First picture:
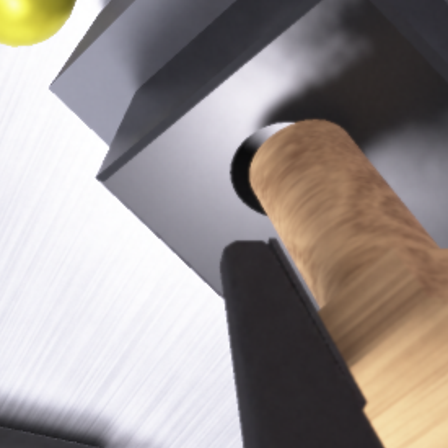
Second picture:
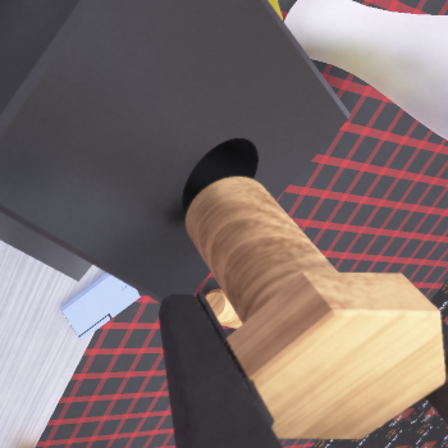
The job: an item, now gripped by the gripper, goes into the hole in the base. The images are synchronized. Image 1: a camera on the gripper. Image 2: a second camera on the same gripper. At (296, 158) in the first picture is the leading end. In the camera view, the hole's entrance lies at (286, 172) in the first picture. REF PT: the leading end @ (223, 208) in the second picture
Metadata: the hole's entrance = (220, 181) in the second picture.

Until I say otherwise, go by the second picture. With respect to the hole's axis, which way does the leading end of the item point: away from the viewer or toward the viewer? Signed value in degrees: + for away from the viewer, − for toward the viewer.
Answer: 19.1

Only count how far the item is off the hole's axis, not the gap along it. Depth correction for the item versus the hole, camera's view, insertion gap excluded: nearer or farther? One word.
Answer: nearer

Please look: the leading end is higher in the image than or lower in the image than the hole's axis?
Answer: lower

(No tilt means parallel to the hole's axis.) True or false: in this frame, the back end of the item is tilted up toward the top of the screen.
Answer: False

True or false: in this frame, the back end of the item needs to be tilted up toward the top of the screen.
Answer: True
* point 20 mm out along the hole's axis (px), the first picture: (279, 236)
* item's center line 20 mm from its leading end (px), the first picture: (346, 232)
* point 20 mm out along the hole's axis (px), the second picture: (299, 231)
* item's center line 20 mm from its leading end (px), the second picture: (264, 265)
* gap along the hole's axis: 3.2 mm
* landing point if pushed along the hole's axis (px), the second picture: (212, 201)
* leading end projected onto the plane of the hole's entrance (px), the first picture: (297, 149)
